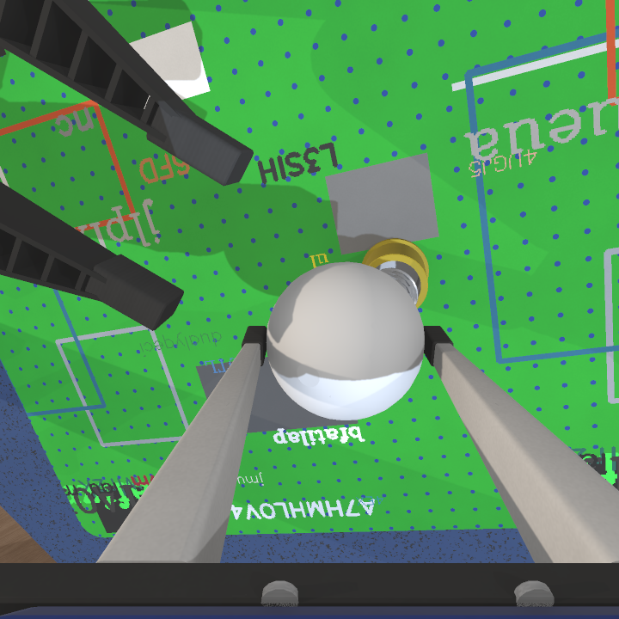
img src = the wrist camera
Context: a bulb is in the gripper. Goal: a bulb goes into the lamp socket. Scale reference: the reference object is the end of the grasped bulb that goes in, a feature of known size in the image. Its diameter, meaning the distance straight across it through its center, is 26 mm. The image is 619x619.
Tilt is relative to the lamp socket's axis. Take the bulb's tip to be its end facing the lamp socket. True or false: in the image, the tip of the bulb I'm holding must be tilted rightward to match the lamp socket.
False
